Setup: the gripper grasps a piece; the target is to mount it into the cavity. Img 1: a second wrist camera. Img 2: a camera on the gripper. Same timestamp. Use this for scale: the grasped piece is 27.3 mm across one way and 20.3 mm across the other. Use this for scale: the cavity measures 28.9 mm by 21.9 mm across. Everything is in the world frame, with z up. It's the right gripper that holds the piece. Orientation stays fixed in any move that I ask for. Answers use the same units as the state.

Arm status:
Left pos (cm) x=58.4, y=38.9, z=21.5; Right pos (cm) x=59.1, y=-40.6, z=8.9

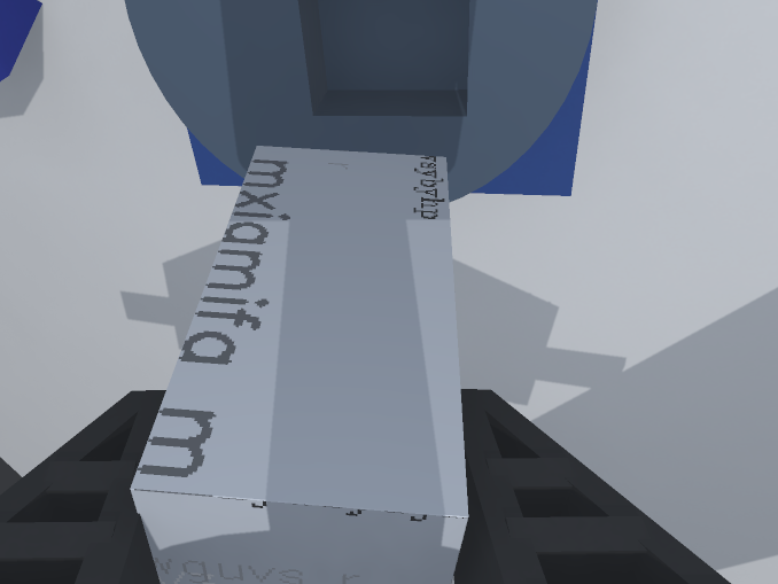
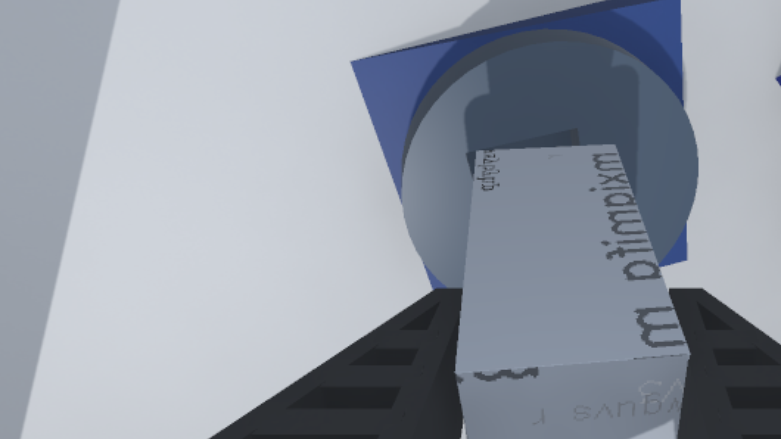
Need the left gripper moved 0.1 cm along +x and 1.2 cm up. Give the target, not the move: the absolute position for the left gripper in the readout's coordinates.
x=58.5, y=38.9, z=22.7
